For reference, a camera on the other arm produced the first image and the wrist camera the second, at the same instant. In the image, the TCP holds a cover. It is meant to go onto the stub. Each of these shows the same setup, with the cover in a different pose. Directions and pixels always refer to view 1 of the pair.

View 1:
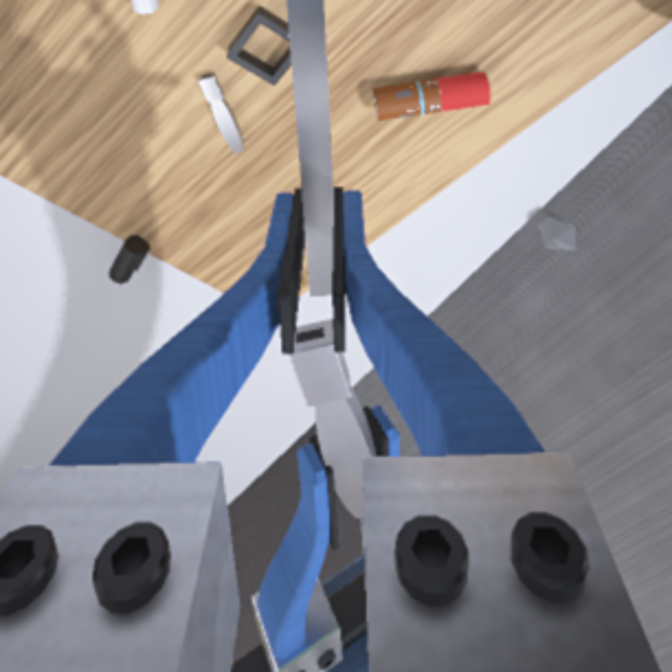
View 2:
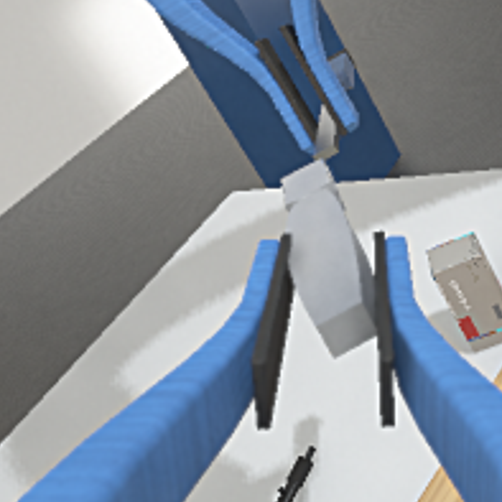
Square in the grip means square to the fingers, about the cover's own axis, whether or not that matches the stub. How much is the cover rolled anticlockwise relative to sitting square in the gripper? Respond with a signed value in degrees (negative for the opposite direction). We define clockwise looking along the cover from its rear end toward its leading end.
24

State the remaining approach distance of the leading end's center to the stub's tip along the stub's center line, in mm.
11.4 mm

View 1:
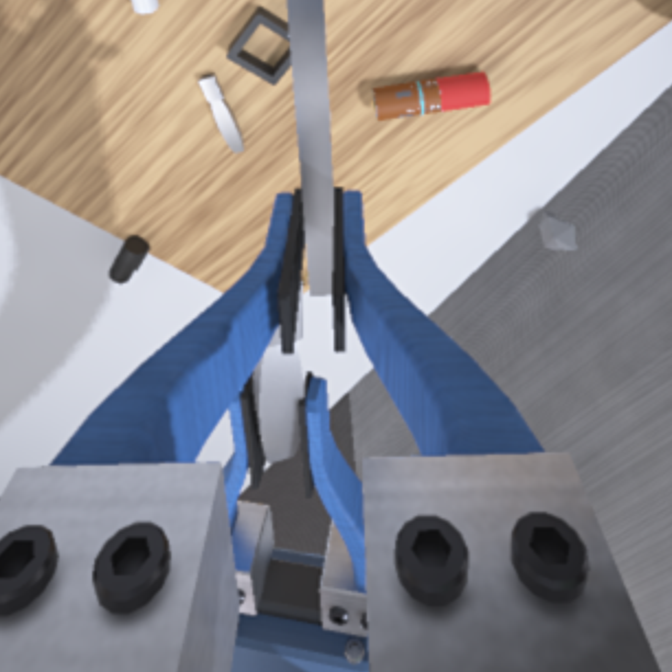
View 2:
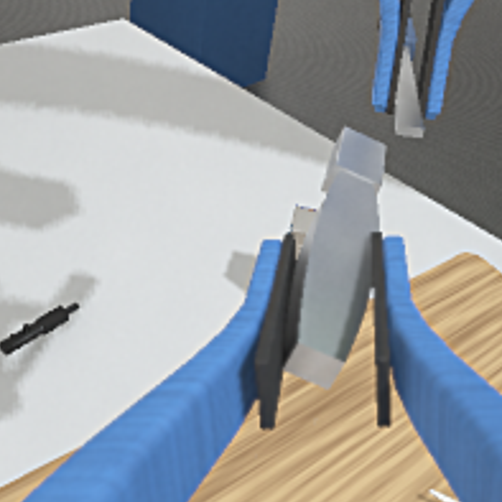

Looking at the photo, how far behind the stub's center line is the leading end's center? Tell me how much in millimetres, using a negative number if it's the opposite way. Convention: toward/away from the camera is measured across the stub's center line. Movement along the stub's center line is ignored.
5.9

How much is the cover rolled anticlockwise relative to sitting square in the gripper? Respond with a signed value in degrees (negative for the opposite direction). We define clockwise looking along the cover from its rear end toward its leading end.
-27

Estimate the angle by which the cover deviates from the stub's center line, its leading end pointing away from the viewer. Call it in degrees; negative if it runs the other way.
-3

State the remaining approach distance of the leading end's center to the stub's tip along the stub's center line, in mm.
0.6 mm

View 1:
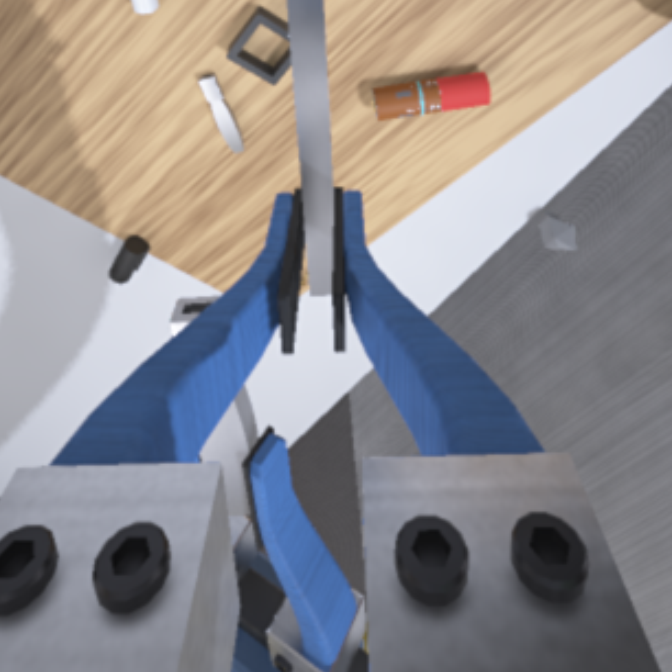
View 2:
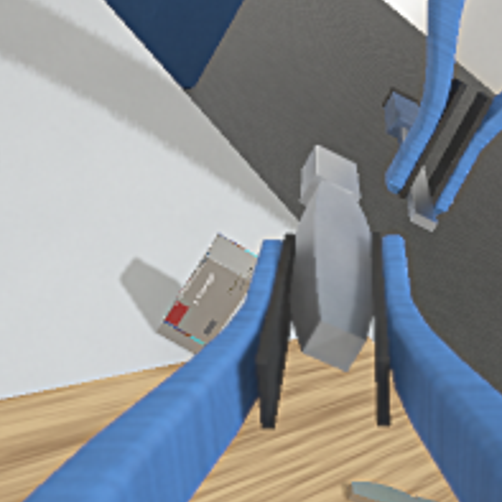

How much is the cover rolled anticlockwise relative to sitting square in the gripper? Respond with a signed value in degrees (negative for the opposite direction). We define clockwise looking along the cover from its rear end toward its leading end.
-30

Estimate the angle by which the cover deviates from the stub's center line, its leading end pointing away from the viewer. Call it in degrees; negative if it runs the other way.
2

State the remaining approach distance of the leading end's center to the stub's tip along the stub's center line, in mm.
1.0 mm

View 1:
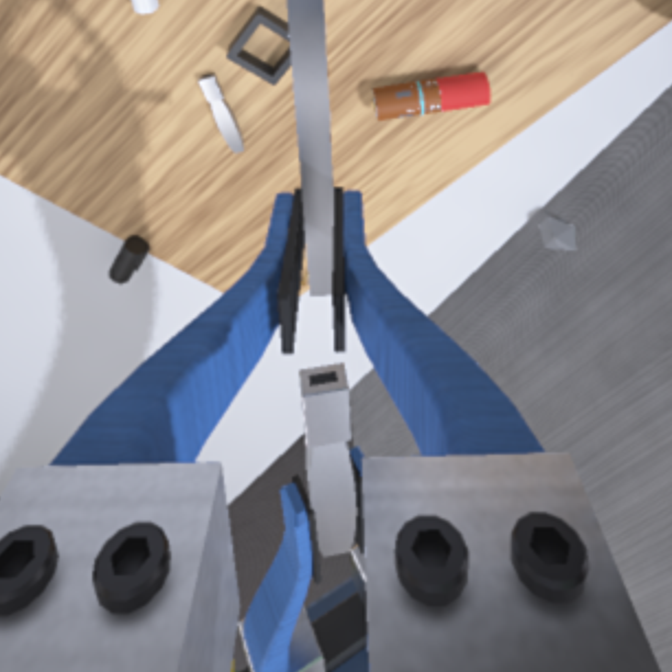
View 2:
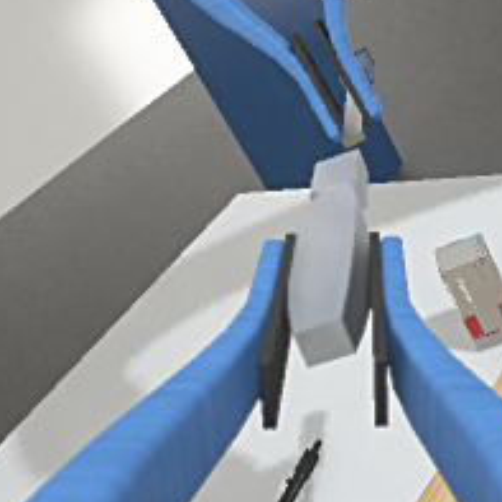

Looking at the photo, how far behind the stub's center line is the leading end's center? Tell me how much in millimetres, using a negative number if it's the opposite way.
-1.7

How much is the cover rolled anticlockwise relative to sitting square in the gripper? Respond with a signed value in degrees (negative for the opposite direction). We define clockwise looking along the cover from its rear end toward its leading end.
19

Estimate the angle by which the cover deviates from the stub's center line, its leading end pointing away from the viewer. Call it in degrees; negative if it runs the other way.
0

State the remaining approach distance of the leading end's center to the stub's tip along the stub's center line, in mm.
21.6 mm

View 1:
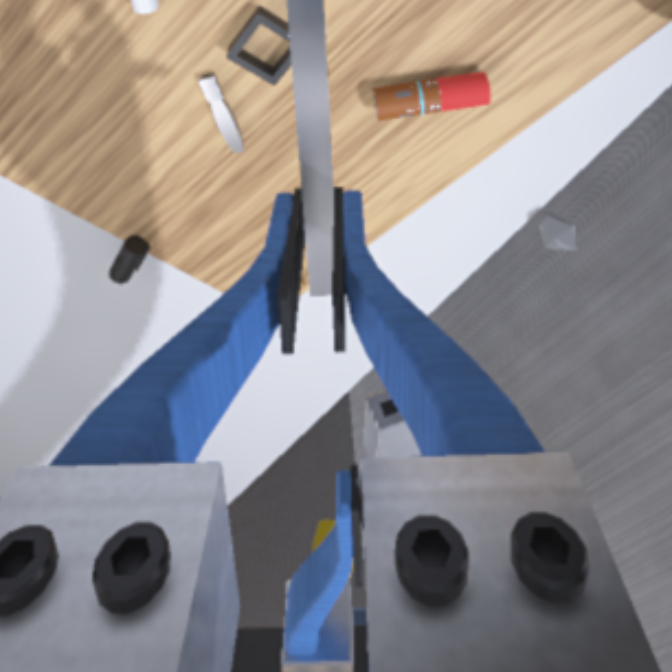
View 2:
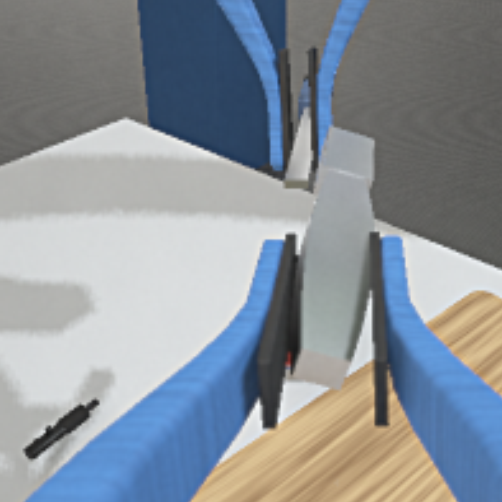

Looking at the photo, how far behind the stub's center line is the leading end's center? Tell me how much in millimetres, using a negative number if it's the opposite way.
-13.8

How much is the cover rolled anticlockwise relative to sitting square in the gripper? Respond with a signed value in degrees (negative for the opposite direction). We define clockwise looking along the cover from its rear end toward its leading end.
-19

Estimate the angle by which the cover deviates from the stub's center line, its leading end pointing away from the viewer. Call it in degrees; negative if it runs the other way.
-8

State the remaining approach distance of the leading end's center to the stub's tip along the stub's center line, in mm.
13.2 mm

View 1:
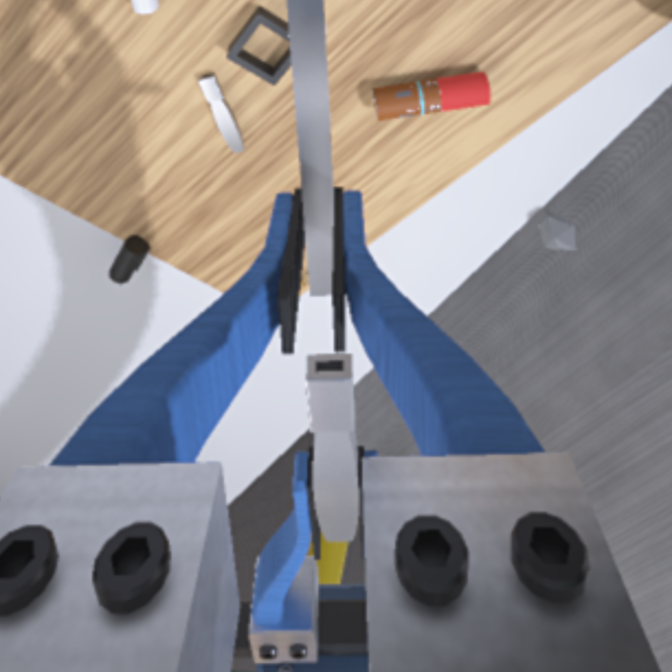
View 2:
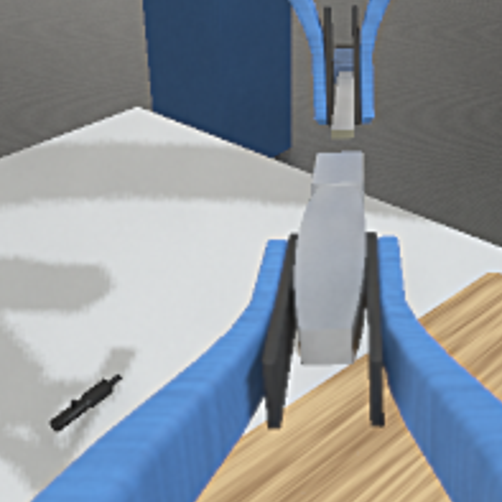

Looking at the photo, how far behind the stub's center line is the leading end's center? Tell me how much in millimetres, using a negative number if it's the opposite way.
0.0

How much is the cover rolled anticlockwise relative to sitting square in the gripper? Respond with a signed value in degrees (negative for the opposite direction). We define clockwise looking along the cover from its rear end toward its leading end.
0

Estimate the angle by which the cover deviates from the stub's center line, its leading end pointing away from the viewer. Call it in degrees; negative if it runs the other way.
0

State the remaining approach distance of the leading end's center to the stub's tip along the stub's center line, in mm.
20.4 mm
